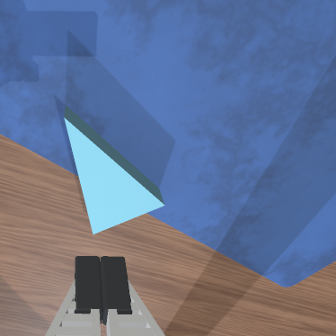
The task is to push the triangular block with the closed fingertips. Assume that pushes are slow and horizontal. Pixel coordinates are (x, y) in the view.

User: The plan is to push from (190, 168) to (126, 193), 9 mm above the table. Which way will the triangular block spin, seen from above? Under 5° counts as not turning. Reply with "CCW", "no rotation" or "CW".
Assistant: CW
